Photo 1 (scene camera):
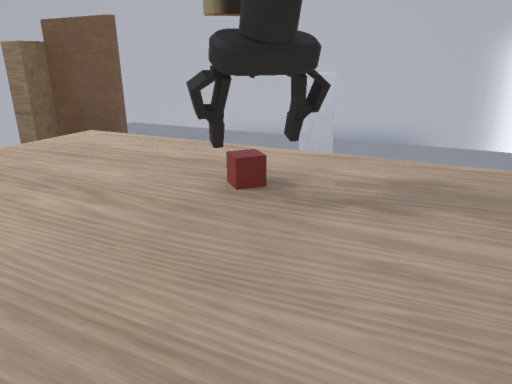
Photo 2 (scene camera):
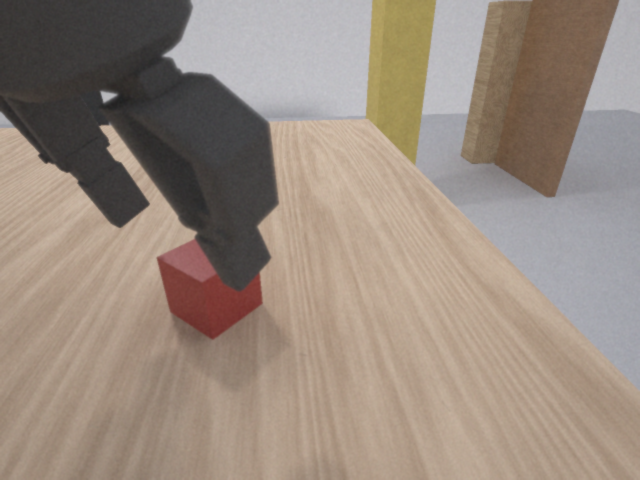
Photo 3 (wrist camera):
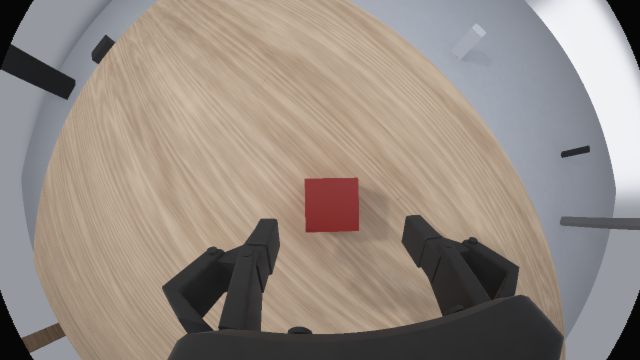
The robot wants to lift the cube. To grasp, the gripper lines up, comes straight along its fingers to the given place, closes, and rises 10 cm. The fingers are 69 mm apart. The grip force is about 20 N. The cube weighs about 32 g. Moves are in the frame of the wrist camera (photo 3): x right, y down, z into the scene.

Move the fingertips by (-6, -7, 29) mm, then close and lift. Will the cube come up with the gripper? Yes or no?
Yes

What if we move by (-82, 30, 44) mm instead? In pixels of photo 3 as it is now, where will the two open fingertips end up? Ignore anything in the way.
(199, 248) and (275, 254)
